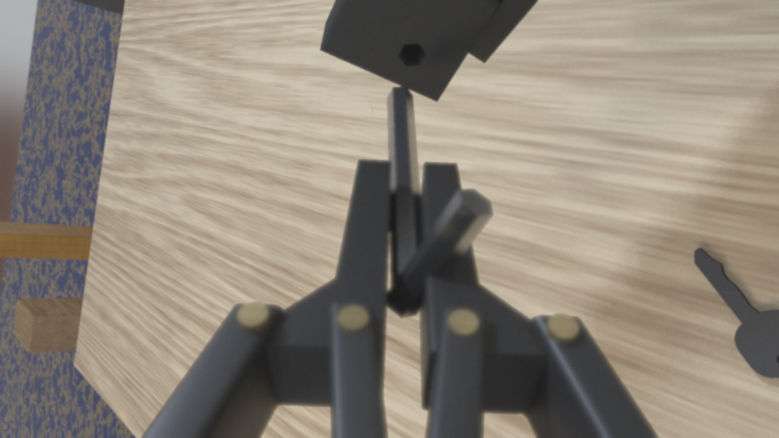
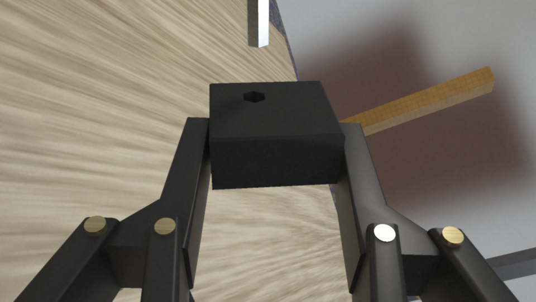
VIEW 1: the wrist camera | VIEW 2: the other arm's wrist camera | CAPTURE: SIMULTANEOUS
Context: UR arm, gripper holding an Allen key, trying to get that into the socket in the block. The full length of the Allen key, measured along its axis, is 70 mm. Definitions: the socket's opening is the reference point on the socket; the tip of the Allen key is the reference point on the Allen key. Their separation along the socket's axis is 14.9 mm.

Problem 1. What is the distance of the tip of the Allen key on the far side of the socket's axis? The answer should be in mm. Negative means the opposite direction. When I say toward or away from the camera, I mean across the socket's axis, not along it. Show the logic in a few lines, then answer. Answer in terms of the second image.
The second image: leading end at (257, 44), socket at (254, 96)
The first image: leading end at (399, 95), socket at (412, 55)
Let g be the gap along the axis, d the offset away from the second image's camera, and s the offset to the right in the second image
s ≈ 0.9 mm
In the second image it looks 15.2 mm out along the axis: 0.88 g + 0.48 d = 15.2
In the first image it looks -3.2 mm across the axis (right is positive): -0.54 d - 0.84 s = -3.2
Solving: g = 14.8 mm, d = 4.5 mm
Answer: 4.5
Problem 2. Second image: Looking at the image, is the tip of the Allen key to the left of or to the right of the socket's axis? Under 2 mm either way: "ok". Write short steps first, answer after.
Leading end at (257, 44), socket at (254, 96)
Gap along the axis ≈ 14.9 mm
Pushed straight in, it lands at (257, 89)
Its miss has a component of 2.9 px to the right
Scale that way ≈ 3.25 px/mm
Offset = 2.9 / 3.25 = 0.9 mm
Answer: ok
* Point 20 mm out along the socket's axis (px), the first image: (412, 95)
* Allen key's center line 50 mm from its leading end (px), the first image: (406, 228)
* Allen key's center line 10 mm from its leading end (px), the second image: (257, 9)
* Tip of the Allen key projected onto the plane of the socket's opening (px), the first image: (400, 66)
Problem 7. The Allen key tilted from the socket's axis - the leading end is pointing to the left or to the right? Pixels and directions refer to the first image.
Left
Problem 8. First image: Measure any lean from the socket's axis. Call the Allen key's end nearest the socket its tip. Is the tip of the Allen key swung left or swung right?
It's swung left.
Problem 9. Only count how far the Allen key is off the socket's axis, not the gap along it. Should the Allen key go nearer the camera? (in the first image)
Yes
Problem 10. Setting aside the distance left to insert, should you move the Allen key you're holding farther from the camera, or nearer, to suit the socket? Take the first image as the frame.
Nearer
